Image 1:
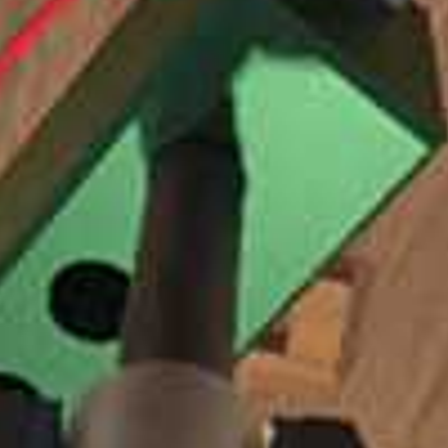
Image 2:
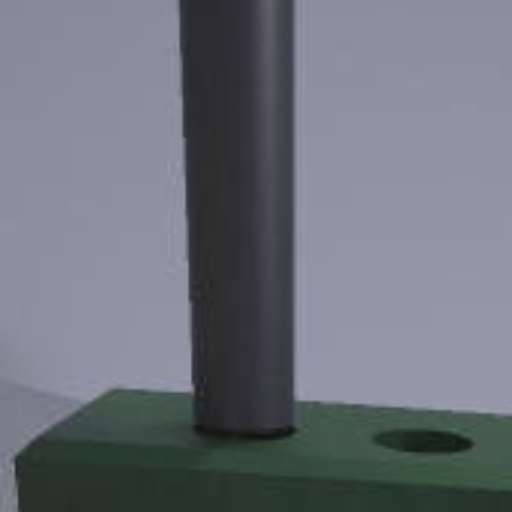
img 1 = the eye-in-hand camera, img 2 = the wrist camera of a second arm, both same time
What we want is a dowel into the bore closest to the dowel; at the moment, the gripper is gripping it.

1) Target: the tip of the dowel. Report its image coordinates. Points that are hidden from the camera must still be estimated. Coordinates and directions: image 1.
(197, 184)
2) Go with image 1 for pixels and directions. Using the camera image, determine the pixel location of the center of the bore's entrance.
(197, 183)
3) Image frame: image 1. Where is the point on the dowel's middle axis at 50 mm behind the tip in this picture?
(170, 416)
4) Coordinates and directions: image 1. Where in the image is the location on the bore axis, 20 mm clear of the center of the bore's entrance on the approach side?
(187, 264)
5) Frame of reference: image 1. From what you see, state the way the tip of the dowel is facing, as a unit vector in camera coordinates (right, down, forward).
[0.00, -0.60, 0.80]
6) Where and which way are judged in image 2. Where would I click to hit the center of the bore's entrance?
(244, 428)
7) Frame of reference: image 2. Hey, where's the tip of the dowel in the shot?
(244, 425)
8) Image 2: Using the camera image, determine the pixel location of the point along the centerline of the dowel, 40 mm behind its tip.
(237, 40)
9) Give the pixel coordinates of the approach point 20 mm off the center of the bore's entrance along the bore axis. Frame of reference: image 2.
(243, 249)
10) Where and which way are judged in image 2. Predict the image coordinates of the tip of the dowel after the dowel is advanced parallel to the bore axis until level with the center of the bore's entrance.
(244, 428)
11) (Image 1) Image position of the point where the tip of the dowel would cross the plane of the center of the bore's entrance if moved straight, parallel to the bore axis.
(197, 182)
